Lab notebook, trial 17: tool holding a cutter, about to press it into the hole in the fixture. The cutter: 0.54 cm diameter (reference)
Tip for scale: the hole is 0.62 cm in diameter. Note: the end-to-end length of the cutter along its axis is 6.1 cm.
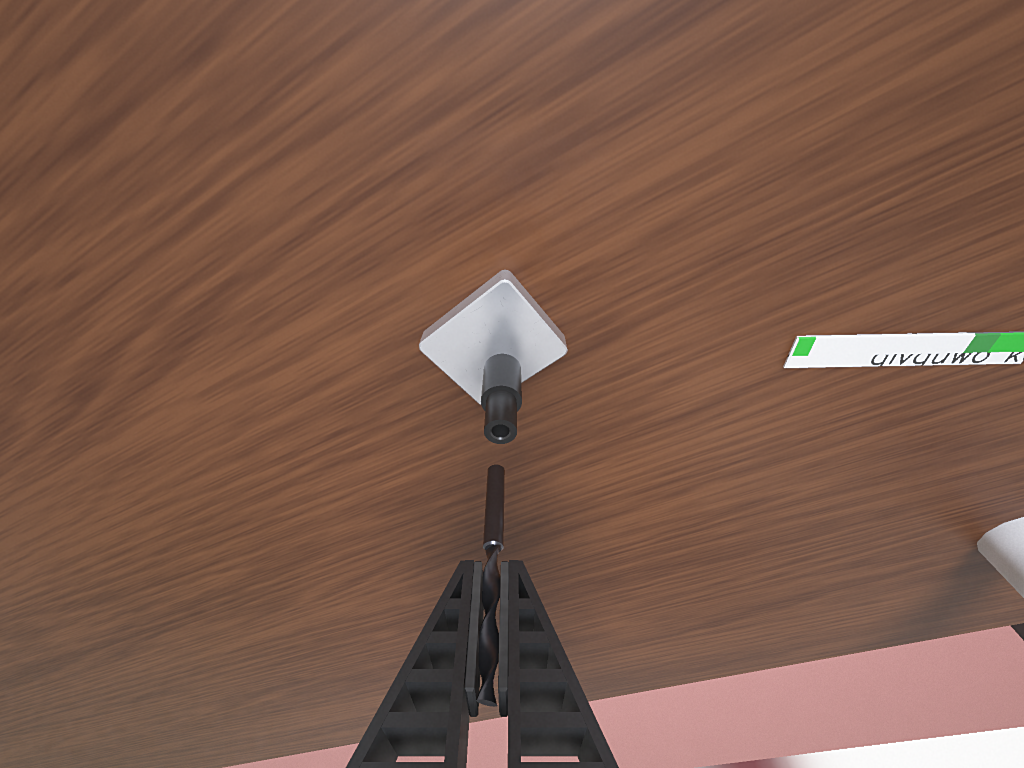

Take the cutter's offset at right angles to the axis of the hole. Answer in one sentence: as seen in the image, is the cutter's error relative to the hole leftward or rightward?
Its error is leftward.
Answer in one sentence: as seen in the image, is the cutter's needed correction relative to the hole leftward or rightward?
Its needed correction is rightward.
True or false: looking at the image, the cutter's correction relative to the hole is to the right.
True
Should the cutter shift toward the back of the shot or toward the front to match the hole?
Toward the front
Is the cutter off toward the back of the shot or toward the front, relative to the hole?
Toward the back
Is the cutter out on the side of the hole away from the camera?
Yes
